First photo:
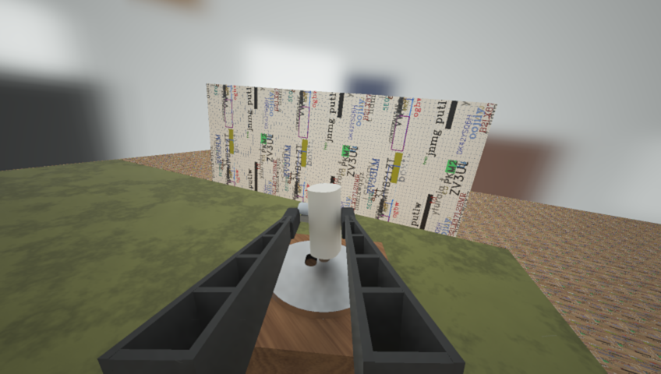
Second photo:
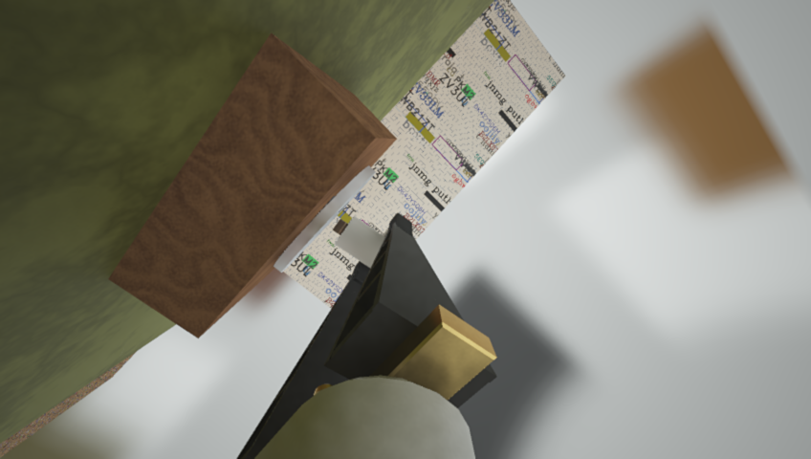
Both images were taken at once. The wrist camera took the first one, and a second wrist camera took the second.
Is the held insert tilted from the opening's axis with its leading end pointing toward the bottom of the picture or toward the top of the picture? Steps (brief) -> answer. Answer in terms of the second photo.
Leading end at (336,224)
20 mm back along its center line: (363,242)
If it were straight, that would be at (360,245)
The difference has a component of 4.0 px toward the top of the picture
At about 1.59 px/mm, that's 4.0 / 1.59 = 2.5 mm
Its tail end leans asin(2.5 / 20) = 7° that way, so its leading end points toward the bottom of the picture
=> Down
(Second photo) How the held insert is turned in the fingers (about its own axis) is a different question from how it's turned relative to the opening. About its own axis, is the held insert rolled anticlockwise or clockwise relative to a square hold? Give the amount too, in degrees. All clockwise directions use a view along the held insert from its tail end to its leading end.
Clockwise, 20 degrees
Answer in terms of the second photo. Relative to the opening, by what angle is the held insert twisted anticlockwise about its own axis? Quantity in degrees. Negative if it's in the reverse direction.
-20
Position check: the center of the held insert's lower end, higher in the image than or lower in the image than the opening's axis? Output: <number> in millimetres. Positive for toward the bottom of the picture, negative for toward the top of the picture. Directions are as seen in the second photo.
10.2
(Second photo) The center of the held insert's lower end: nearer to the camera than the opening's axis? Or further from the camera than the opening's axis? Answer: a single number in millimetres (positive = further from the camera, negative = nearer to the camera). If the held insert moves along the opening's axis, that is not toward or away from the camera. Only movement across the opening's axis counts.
4.4
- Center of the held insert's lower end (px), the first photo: (326,256)
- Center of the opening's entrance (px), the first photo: (311,259)
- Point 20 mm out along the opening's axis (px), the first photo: (313,236)
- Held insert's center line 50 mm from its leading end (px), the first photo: (324,193)
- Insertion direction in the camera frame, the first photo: [-0.10, 0.95, 0.31]
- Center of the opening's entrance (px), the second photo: (343,207)
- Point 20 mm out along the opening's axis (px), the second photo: (368,229)
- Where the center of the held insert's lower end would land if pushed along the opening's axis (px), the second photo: (331,220)
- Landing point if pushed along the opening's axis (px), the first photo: (325,260)
